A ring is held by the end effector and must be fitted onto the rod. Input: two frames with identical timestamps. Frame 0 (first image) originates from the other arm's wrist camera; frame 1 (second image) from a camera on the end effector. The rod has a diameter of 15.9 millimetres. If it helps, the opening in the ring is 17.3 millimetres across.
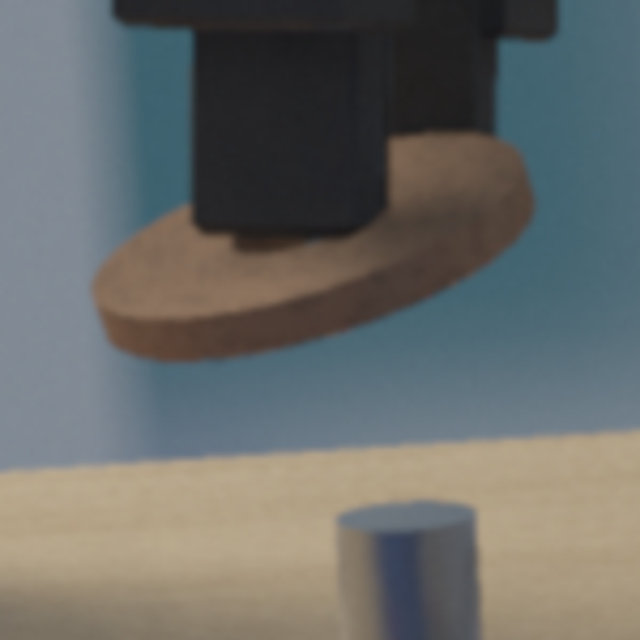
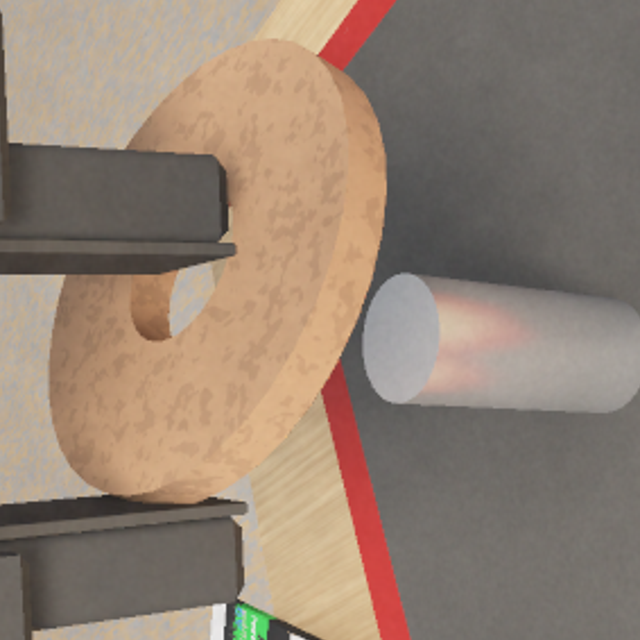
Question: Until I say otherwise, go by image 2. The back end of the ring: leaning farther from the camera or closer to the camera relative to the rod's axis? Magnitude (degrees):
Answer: 6° closer
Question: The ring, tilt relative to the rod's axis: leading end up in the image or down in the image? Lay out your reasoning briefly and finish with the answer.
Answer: Leading end at (218, 280)
10 mm back along its center line: (140, 243)
If it were straight, that would be at (130, 271)
The difference has a component of 28.0 px up in the image
At about 10.04 px/mm, that's 28.0 / 10.04 = 2.8 mm
Its back end leans asin(2.8 / 10) = 16° that way, so its leading end points down in the image
Answer: Down
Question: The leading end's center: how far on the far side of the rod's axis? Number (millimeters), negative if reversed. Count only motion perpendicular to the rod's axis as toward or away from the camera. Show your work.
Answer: Image 2: leading end at (218, 280), rod at (399, 338)
Image 1: leading end at (320, 264), rod at (405, 515)
Let g be the gap along the axis, d the offset away from image 2's camera, and s the offset downward in image 2
s ≈ -4.6 mm
In image 2 it looks 19.5 mm out along the axis: 0.81 g + 0.59 d + 0.01 s = 19.5
In image 1 it looks -7.7 mm across the axis (right is positive): 0.87 d + 0.5 s = -7.7
Solving: g = 28.7 mm, d = -6.2 mm
Answer: -6.2
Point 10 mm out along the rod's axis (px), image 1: (400, 426)
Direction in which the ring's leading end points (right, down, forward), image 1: [0.28, 0.92, 0.27]
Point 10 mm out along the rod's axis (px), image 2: (331, 332)
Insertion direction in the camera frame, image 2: [0.85, 0.03, 0.53]
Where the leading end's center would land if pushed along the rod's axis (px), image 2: (434, 302)
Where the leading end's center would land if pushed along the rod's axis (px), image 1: (336, 521)
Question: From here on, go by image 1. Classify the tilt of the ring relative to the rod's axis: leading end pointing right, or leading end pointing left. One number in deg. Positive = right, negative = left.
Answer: 13
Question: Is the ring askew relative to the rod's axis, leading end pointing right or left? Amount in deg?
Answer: 13° right
